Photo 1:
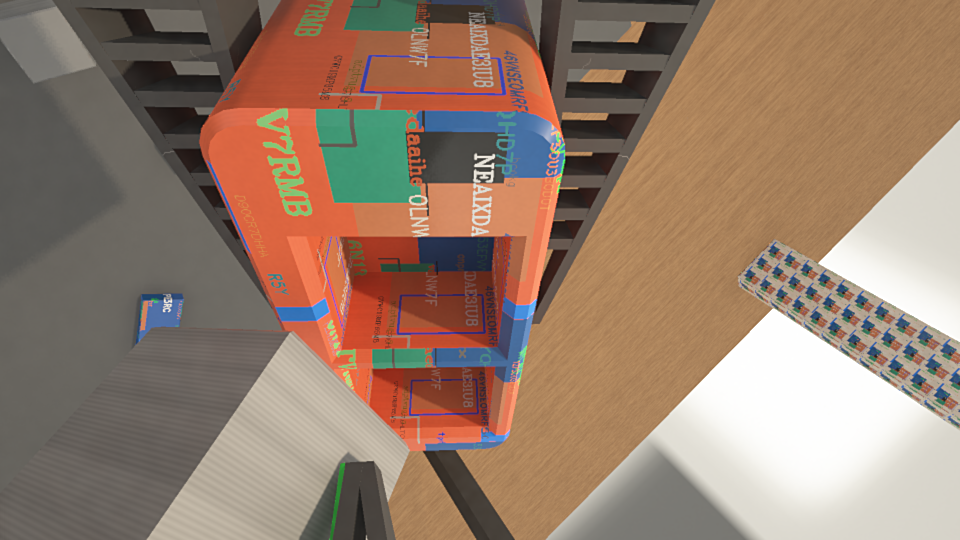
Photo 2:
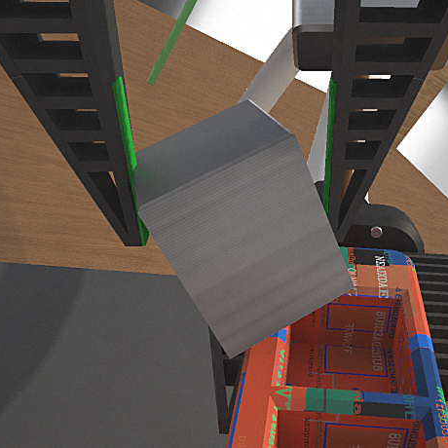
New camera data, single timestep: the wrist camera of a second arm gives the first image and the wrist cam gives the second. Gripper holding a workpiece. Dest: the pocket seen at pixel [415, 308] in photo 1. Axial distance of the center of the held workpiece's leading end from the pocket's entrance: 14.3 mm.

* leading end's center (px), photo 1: (287, 386)
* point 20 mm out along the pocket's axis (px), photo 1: (409, 416)
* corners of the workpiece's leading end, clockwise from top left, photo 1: (162, 326), (293, 330), (405, 442), (283, 421)
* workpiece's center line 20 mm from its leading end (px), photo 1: (200, 520)
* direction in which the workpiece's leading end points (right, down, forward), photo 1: [0.31, -0.72, 0.62]
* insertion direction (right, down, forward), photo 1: [-0.04, -0.74, 0.67]
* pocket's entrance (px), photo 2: (347, 331)
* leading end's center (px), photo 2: (273, 286)
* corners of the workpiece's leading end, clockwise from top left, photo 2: (208, 282), (304, 231), (351, 289), (233, 357)
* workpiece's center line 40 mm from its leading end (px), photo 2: (202, 145)
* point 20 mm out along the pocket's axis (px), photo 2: (354, 271)
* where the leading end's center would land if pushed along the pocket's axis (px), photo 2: (273, 328)
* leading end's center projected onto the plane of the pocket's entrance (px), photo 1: (305, 311)
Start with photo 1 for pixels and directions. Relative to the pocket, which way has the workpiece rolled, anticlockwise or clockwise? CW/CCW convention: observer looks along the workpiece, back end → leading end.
anticlockwise
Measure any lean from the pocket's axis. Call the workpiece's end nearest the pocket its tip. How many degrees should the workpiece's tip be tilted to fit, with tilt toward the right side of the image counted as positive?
-20°
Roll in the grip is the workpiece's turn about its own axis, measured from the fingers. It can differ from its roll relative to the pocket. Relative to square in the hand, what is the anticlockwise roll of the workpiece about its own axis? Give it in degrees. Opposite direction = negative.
18
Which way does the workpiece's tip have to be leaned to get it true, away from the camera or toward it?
Away
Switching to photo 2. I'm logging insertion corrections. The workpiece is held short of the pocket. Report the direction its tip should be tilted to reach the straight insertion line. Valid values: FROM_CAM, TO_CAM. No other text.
TO_CAM
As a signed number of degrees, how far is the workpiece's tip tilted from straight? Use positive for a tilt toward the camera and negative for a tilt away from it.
-2°
